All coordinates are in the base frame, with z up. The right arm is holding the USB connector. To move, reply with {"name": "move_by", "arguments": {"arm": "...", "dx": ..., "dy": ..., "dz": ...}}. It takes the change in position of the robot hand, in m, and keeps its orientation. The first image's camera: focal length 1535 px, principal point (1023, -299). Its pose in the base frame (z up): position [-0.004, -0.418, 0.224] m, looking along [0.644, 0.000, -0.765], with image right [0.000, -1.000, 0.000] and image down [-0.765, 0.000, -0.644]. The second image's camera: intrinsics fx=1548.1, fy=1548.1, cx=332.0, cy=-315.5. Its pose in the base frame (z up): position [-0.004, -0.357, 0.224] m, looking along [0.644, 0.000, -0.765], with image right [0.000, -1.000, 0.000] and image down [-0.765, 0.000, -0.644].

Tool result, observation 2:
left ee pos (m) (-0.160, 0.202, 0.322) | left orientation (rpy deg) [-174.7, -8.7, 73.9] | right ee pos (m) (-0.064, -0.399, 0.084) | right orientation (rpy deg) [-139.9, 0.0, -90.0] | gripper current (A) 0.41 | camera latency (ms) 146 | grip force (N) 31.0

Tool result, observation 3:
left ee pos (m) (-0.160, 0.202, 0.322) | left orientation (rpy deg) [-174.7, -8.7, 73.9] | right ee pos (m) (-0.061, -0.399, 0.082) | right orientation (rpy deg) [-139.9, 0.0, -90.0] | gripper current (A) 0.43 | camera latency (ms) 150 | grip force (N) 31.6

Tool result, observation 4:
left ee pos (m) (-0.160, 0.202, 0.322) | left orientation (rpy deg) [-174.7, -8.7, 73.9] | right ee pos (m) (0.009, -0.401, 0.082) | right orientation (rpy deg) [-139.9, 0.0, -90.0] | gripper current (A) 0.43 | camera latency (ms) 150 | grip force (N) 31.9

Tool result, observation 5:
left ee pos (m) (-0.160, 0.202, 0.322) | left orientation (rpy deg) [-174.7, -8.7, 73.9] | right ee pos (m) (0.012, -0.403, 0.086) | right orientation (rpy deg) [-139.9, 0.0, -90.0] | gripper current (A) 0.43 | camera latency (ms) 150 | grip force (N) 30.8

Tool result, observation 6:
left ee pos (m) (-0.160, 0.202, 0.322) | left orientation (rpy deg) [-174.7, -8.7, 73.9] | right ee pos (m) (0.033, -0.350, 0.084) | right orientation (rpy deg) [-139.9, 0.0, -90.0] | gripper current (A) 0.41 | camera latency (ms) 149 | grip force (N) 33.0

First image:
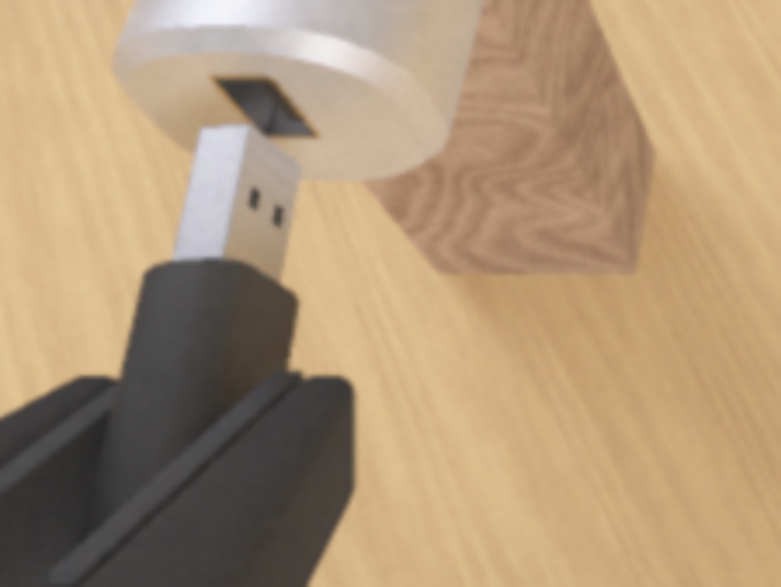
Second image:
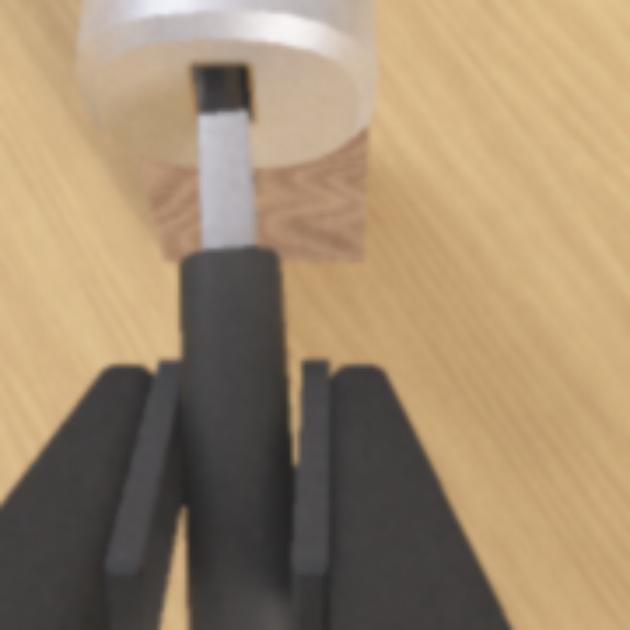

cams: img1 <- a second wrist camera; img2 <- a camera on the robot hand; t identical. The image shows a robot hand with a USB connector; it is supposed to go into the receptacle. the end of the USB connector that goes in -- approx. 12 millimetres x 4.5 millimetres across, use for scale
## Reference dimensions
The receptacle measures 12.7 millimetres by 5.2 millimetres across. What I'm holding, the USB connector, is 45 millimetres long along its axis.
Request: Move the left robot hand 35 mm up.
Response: {"name": "move_by", "arguments": {"arm": "left", "dx": 0.000, "dy": 0.000, "dz": 0.035}}

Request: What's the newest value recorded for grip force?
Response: 33.0 N

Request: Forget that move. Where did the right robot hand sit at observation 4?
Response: (0.009, -0.401, 0.082)
